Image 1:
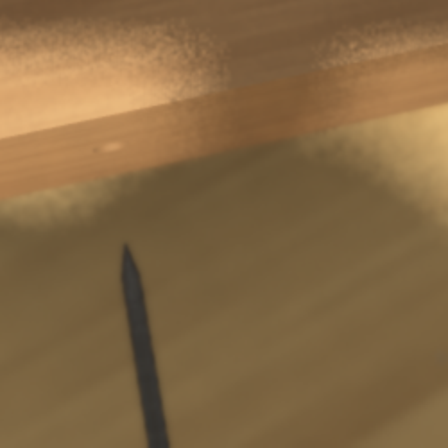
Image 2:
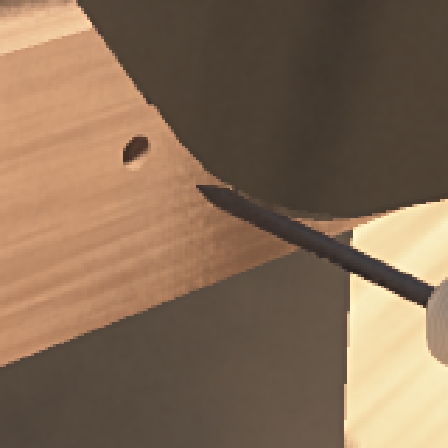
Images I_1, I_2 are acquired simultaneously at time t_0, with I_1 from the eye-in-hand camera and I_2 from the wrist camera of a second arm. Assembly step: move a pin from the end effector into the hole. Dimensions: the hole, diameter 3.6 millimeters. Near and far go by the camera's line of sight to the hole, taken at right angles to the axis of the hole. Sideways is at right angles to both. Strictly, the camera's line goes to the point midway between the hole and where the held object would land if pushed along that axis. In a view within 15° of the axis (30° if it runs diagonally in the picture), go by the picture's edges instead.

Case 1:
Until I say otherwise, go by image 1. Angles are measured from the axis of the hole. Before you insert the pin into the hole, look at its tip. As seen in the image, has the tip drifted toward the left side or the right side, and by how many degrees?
The right side, 2 degrees

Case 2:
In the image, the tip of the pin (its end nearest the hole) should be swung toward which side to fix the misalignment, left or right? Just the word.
left

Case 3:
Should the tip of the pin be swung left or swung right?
It should be swung left.
